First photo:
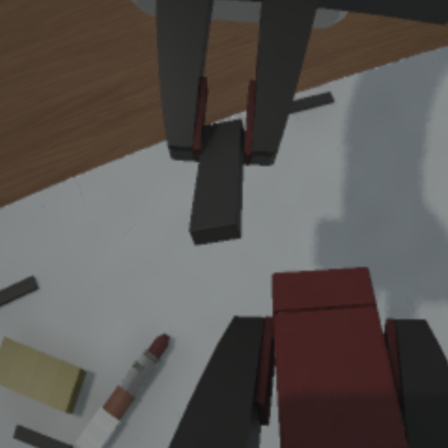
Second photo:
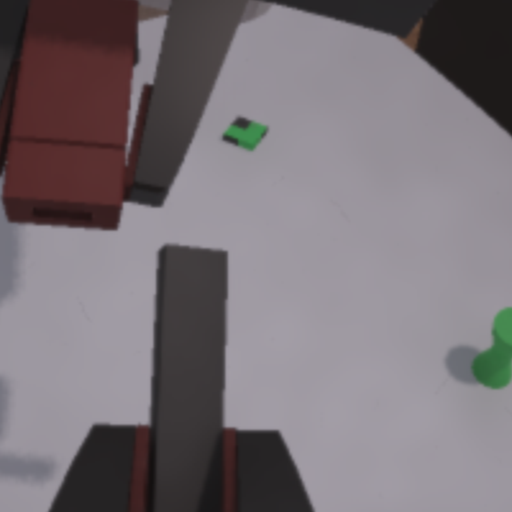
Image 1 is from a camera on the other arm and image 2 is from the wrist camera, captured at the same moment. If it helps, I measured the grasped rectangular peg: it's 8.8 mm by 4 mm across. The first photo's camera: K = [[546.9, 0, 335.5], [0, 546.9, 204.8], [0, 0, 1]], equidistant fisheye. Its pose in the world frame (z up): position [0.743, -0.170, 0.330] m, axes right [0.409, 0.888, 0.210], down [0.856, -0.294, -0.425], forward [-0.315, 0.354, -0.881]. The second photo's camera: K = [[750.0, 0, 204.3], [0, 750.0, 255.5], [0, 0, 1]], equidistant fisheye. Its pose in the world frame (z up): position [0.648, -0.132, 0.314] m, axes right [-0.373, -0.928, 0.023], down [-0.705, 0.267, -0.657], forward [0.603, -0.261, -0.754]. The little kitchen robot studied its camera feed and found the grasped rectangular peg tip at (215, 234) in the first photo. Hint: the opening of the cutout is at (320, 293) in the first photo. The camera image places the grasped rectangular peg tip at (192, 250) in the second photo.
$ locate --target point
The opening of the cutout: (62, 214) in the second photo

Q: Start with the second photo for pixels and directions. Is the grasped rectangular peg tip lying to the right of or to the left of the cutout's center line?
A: Right
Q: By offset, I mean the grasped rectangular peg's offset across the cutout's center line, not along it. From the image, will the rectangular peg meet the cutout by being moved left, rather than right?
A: Yes
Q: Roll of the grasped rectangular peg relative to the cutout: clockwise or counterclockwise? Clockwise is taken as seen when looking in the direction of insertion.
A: Clockwise
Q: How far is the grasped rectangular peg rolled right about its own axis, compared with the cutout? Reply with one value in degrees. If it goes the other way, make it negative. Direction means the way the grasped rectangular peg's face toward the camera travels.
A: 8
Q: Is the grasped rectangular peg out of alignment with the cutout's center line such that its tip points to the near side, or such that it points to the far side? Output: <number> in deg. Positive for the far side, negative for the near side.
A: 0
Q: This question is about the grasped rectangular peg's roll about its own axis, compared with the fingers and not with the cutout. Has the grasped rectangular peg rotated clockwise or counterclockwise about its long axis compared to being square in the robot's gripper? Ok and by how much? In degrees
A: 16 deg clockwise
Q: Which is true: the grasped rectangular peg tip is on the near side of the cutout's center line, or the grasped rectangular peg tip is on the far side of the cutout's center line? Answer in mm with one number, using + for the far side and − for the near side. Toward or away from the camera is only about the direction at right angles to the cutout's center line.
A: -8.8
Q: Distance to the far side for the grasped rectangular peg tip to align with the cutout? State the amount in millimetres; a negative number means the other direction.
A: 8.8
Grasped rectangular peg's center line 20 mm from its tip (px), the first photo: (220, 169)
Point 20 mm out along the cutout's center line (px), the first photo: (311, 221)
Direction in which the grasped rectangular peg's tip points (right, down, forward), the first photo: [0.11, 0.63, -0.77]
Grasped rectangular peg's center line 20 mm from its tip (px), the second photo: (187, 400)
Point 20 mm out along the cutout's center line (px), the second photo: (51, 350)
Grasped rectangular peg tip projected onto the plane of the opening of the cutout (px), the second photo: (194, 203)
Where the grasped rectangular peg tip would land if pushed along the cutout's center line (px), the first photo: (213, 261)
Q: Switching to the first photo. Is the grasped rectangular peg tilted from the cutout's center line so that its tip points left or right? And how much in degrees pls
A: 0 deg
